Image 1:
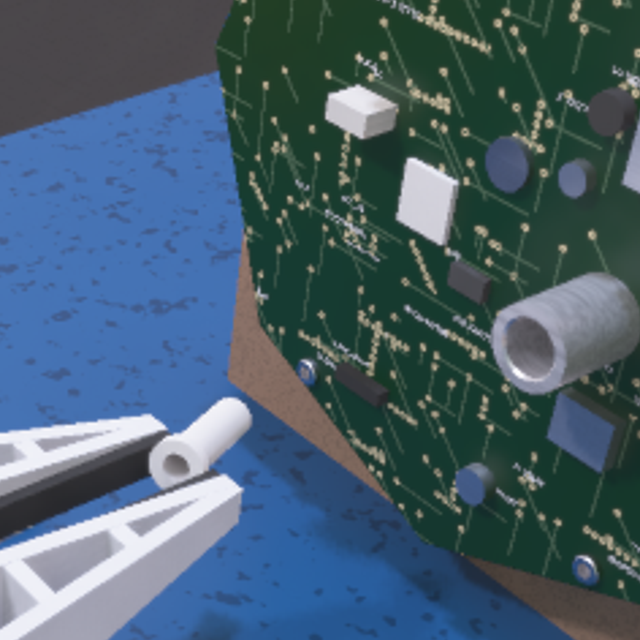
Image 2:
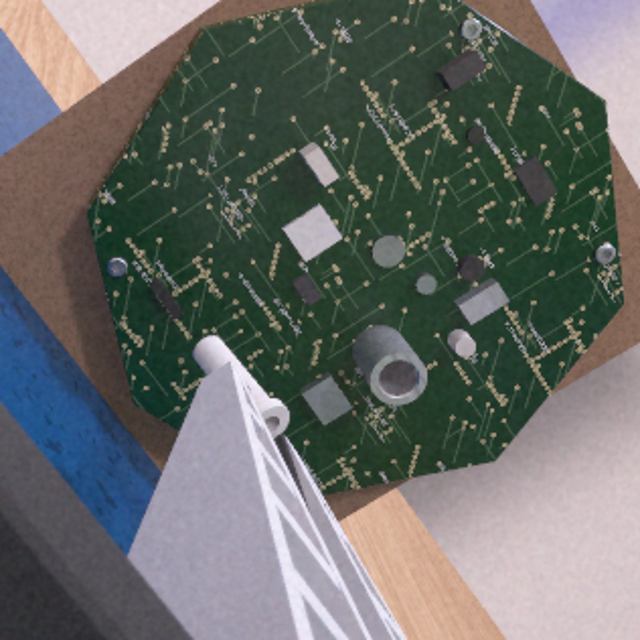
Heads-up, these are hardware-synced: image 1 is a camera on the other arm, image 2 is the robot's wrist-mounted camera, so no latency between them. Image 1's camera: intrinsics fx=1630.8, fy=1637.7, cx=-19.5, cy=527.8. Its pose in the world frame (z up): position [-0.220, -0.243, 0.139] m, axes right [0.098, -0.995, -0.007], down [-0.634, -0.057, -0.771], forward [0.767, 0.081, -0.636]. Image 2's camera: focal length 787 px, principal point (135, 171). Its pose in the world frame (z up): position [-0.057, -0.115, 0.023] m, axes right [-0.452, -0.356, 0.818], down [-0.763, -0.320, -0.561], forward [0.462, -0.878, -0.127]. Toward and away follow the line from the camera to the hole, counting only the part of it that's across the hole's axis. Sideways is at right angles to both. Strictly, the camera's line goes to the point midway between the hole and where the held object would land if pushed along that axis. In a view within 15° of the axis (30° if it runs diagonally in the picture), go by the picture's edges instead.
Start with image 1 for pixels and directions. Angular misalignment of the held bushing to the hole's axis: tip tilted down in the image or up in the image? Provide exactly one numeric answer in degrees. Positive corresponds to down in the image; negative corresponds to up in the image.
-10
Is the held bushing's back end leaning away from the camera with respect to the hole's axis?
No
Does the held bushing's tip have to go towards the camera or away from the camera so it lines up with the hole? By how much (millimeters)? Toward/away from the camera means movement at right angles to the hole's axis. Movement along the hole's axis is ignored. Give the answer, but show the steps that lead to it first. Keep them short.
Image 1: tip at (231, 417), hole at (527, 349)
Image 2: tip at (207, 349), hole at (398, 379)
Let g be the gap along the axis, d the offset away from image 1's camera, and s the offset downward in image 1
s ≈ -7.1 mm
In image 1 it looks 41.9 mm out along the axis: 0.72 g + 0.69 d + 0.02 s = 41.9
In image 2 it looks -21.8 mm out along the axis: 0.54 g - 0.6 d + 0.6 s = -21.8
Solving: g = 16.3 mm, d = 43.9 mm
Final answer: Towards, 43.9 mm
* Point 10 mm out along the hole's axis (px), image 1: (471, 373)
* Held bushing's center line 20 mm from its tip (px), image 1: (177, 465)
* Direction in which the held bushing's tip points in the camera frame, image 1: [0.49, -0.39, 0.78]
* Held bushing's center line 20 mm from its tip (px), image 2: (267, 423)
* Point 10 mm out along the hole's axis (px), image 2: (415, 403)
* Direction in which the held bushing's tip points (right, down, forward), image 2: [-0.42, -0.44, 0.79]
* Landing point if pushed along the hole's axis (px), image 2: (200, 314)
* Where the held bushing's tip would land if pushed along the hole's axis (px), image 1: (314, 383)
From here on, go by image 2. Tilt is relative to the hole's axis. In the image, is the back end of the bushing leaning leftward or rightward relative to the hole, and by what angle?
Rightward, 16°
